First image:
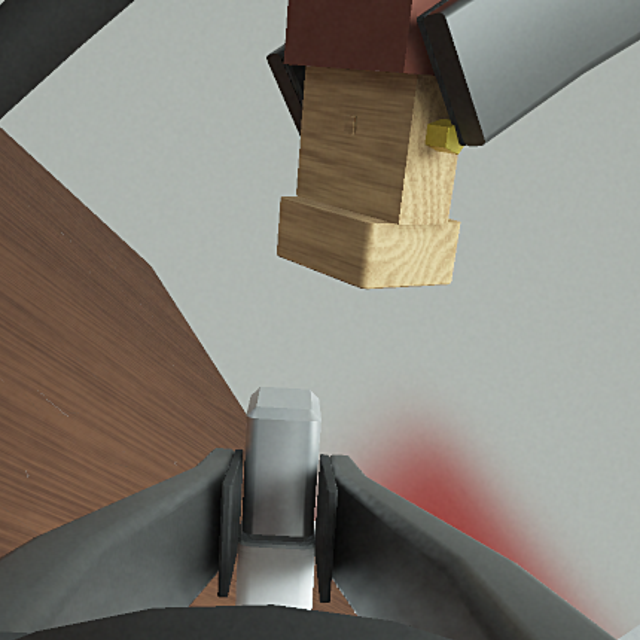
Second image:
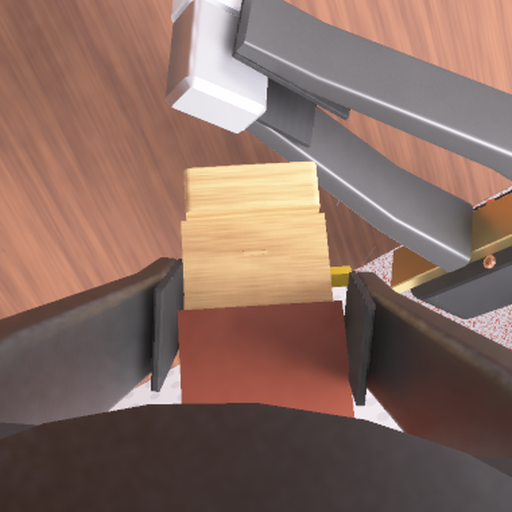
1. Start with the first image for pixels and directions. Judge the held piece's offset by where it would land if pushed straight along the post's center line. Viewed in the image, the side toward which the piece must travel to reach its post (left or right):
Left
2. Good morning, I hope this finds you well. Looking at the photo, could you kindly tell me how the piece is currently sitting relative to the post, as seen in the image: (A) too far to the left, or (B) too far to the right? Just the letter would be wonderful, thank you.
B
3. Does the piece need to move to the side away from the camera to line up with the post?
Yes
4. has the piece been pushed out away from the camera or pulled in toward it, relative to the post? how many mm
pulled in toward the camera, 4 mm
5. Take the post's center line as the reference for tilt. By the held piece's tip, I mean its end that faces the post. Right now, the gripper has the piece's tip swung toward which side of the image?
Left
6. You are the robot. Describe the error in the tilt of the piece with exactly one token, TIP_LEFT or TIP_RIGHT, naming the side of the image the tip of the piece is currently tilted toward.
TIP_LEFT
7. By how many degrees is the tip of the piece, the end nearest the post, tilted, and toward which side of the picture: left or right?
2° to the left
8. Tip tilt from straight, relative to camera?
7° away from the camera.
